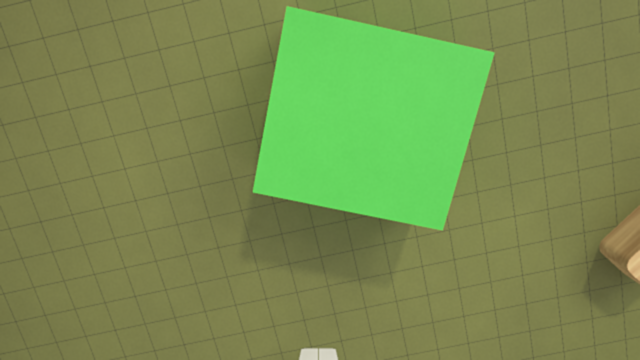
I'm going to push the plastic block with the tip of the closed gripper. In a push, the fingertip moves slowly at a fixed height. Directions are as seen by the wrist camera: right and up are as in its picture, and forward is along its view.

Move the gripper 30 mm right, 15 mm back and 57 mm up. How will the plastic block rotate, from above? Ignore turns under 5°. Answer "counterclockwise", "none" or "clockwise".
counterclockwise
